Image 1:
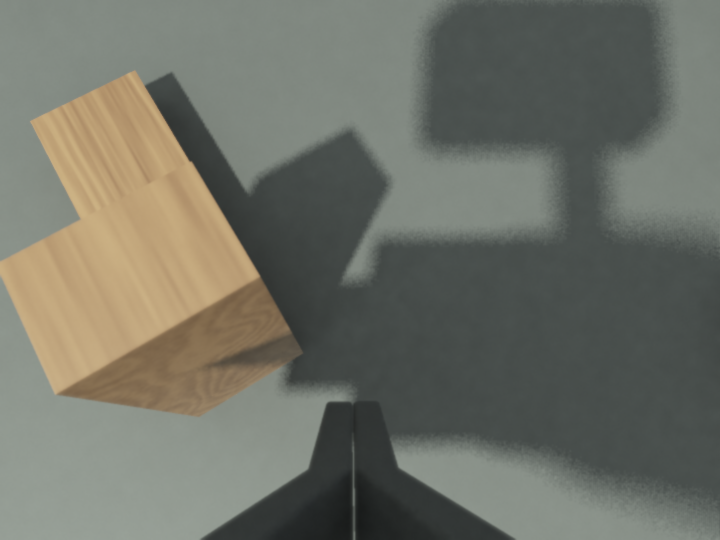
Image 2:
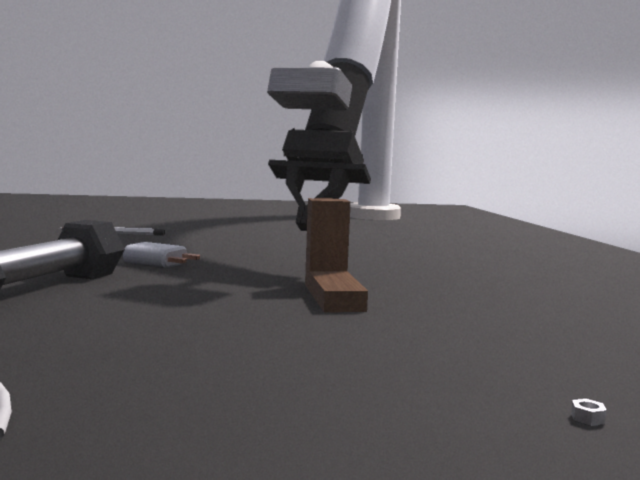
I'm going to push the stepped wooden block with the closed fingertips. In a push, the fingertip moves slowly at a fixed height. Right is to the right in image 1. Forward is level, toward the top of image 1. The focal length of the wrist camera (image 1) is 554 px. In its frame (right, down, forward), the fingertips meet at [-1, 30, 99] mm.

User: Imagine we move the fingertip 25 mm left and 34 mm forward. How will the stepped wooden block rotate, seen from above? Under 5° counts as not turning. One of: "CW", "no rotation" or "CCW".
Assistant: CCW

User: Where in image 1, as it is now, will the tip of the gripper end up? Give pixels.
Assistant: [225, 256]

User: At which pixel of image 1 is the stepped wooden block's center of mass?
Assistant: [173, 266]

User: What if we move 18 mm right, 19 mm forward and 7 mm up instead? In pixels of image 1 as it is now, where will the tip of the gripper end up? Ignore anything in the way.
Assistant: [456, 325]

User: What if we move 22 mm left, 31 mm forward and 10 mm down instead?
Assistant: [249, 284]

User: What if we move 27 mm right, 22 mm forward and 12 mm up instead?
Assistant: [513, 304]

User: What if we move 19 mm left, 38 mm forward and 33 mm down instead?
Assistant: [278, 284]

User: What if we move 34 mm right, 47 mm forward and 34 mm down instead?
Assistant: [481, 251]
